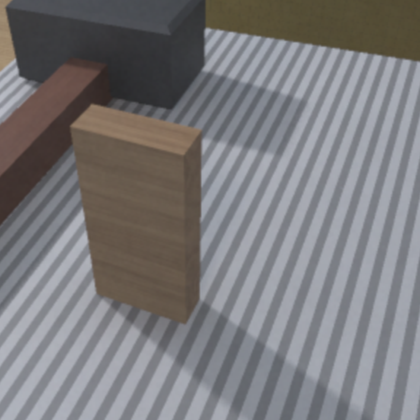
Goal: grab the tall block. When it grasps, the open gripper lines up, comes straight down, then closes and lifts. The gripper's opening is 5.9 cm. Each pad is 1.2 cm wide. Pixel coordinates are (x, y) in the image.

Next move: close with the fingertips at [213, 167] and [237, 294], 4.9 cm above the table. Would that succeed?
No.
